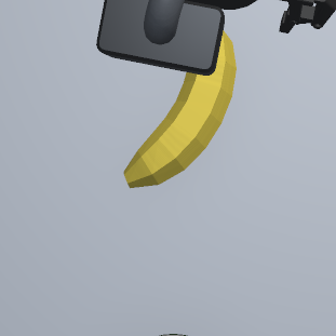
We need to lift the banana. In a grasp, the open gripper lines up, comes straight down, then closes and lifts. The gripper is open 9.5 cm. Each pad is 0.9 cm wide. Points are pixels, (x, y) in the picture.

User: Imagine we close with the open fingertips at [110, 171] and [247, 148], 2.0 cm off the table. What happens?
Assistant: It slips out of the fingers as they lift.
